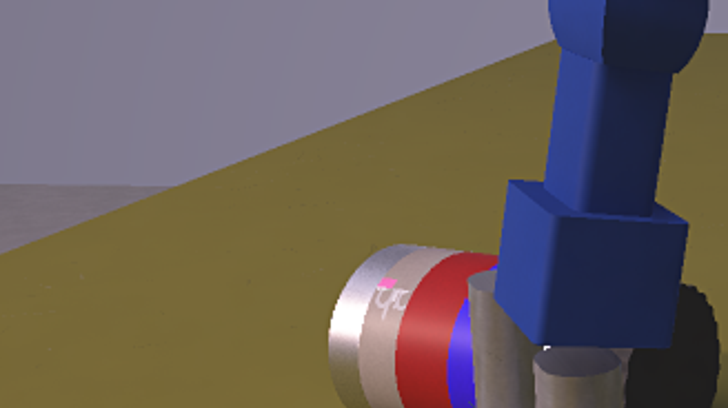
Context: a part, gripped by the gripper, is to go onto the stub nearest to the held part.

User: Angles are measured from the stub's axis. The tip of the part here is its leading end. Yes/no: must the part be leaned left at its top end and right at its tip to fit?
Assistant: yes

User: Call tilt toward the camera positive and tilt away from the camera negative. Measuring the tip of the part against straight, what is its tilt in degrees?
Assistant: +2°

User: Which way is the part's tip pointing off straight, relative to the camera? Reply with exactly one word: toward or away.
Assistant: toward

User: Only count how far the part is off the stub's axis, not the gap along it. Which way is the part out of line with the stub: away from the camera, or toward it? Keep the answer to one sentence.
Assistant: It is out of line away from the camera.

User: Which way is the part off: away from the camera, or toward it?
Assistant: away

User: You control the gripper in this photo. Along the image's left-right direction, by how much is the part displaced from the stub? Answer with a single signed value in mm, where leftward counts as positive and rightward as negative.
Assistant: -0.8 mm
